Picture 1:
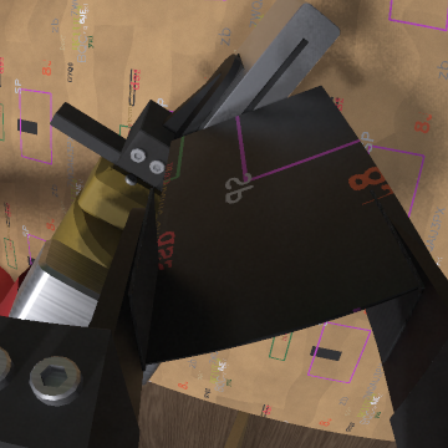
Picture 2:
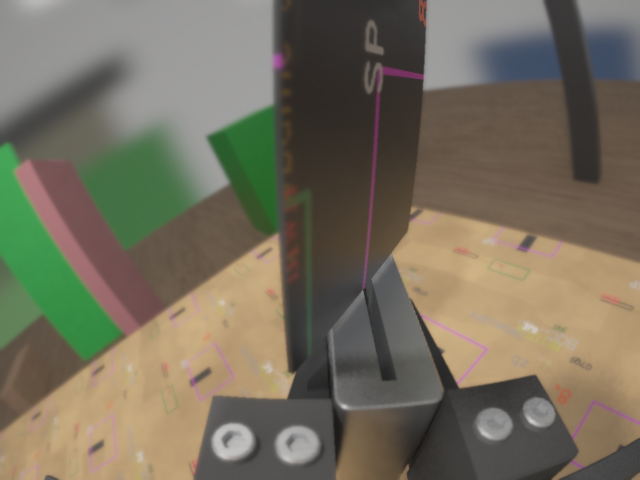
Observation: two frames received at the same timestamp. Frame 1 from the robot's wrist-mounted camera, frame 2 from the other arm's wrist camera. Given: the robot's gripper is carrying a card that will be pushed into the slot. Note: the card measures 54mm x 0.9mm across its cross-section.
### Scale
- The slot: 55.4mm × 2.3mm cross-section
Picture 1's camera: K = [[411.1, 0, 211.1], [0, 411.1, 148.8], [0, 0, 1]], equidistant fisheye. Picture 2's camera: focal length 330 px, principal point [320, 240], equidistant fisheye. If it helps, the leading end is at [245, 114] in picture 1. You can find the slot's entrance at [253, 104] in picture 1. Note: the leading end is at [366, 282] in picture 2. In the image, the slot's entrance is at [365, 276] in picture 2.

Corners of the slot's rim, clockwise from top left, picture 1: [303, 38], [308, 42], [207, 164], [202, 161]
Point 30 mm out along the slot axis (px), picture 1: [263, 147]
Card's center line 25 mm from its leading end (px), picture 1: [252, 150]
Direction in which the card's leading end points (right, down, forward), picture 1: [0.00, -0.48, 0.88]
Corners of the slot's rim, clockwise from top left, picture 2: [347, 221], [355, 221], [397, 379], [382, 380]
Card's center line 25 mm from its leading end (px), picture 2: [377, 159]
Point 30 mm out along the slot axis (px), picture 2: [376, 133]
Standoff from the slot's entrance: 1.2 mm
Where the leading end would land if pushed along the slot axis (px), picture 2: [366, 286]
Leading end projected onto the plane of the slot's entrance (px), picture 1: [245, 112]
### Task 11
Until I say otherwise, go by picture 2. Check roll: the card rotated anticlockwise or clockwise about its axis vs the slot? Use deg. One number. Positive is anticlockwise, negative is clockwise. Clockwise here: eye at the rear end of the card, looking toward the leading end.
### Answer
-31.7
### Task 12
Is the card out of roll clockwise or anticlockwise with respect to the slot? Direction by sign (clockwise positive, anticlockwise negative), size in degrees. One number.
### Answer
31.7
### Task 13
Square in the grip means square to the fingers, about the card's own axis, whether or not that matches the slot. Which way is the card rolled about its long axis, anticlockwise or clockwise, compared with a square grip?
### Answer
Anticlockwise
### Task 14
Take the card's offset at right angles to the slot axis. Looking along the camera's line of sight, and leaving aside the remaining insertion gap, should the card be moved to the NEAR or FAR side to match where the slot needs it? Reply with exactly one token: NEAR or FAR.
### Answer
FAR
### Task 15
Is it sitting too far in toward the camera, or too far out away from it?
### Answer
Too far in toward the camera
